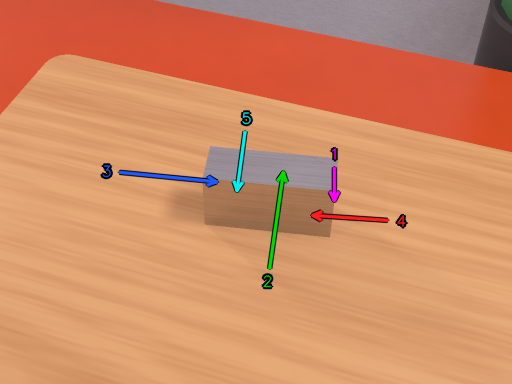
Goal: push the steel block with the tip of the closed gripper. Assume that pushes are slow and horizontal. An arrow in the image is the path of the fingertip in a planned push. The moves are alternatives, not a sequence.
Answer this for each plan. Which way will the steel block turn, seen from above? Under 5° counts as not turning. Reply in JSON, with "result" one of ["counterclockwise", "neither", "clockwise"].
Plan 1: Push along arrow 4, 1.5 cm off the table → {"result": "clockwise"}
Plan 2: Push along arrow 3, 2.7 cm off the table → {"result": "neither"}
